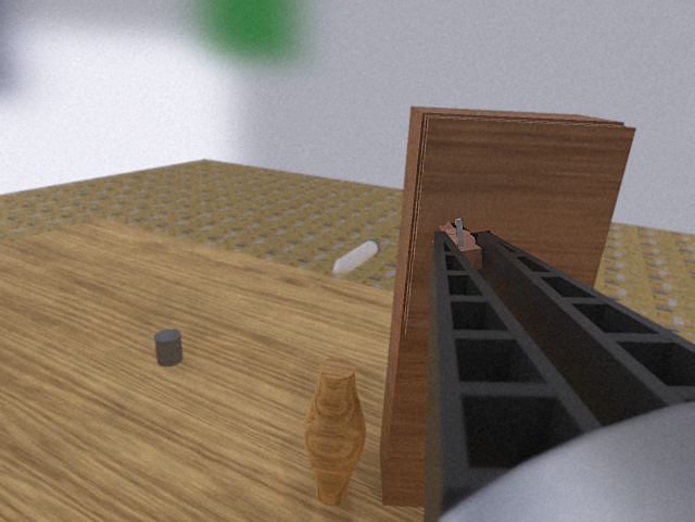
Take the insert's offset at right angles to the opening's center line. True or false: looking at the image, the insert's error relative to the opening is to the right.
False
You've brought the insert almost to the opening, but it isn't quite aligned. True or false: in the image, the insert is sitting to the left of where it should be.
True
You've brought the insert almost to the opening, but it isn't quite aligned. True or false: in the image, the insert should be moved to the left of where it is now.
False
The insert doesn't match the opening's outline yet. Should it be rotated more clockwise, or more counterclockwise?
It should be rotated more clockwise.
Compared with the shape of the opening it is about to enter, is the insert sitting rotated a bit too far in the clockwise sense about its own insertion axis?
No
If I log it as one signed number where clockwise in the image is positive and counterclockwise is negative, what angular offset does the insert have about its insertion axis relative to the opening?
-13°
